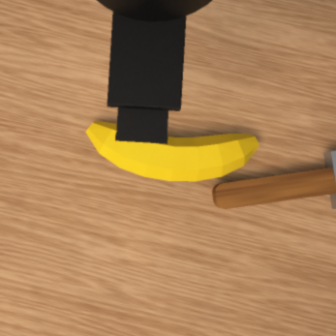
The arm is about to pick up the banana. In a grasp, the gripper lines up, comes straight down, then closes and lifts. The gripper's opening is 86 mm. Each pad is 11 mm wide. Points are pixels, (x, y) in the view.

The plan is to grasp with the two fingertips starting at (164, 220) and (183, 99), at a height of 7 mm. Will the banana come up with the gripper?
Yes
